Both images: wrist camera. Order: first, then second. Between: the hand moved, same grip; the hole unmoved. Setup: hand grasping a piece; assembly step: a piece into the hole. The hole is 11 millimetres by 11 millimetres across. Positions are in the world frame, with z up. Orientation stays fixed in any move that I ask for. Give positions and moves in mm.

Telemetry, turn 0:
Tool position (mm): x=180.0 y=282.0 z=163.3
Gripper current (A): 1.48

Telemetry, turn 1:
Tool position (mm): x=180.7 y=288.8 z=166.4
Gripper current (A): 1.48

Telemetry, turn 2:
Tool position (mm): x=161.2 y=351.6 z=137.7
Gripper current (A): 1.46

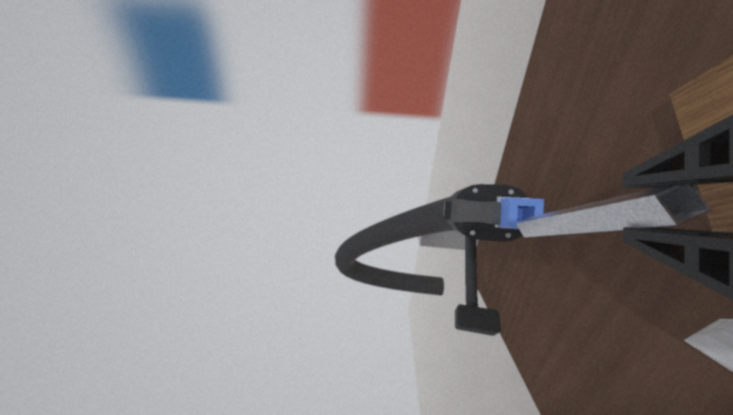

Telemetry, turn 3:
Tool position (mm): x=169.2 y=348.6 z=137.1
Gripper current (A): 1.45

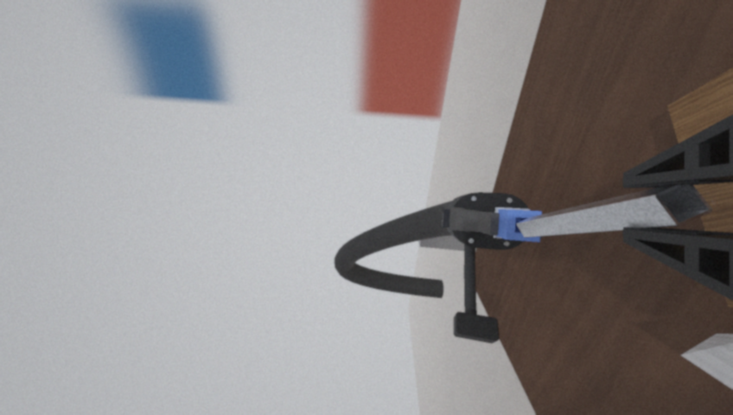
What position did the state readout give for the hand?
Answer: x=169.2 y=348.6 z=137.1
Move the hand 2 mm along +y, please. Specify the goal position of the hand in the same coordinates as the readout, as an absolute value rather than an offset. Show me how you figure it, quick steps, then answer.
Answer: Now at x=169.2 y=348.6 z=137.1
Move by x=0.0 y=2.0 z=0.0
x: 169.2 + 0.0 = 169.2
y: 348.6 + 2.0 = 350.6
z: 137.1 + 0.0 = 137.1
So: x=169.2 y=350.6 z=137.1
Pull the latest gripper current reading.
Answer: 1.45 A
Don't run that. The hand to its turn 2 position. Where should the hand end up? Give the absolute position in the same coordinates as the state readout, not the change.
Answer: x=161.2 y=351.6 z=137.7
